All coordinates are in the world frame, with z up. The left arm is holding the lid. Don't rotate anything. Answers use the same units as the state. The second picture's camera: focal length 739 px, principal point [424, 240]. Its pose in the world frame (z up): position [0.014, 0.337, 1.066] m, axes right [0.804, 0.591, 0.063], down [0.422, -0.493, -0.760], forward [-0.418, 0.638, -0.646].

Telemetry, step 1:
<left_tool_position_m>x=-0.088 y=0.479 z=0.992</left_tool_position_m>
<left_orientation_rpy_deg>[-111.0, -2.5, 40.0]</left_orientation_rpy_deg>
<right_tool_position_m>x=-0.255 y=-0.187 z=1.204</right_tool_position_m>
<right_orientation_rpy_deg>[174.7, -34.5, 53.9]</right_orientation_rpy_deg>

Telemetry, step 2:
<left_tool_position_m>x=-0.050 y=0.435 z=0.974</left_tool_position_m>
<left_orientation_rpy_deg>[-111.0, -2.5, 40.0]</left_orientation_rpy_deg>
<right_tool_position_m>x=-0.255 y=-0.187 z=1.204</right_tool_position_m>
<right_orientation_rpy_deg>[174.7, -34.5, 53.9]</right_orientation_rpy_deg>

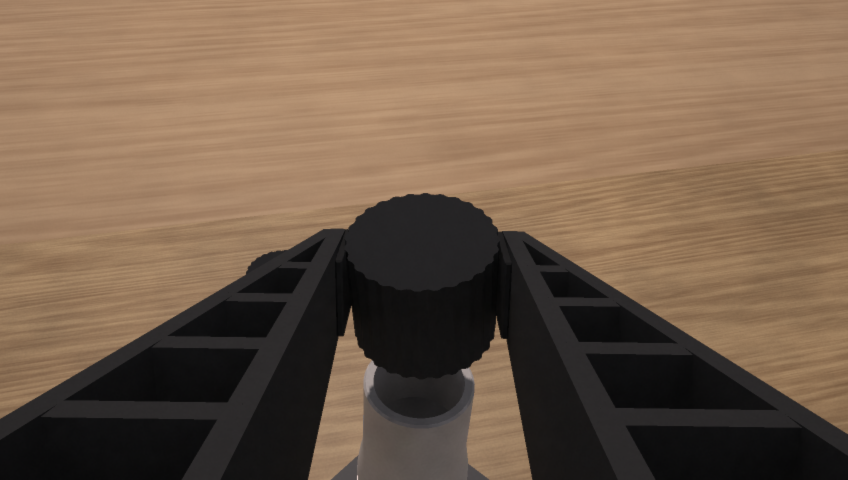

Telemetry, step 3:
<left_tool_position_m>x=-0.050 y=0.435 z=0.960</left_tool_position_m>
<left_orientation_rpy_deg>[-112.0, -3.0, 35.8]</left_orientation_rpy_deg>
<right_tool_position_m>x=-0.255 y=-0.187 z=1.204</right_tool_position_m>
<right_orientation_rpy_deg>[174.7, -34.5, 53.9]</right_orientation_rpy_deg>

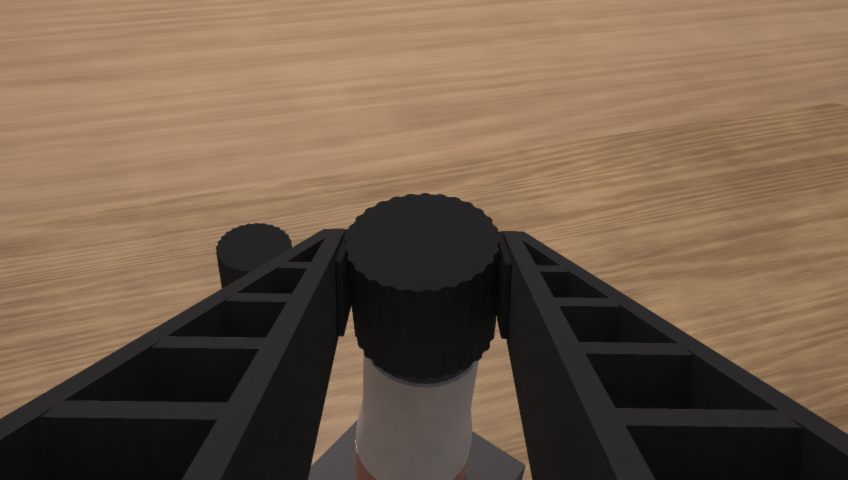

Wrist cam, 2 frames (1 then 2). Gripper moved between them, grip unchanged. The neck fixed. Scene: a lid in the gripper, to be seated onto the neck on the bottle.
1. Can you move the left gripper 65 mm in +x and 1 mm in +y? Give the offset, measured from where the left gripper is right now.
x=0.065 y=0.001 z=0.000
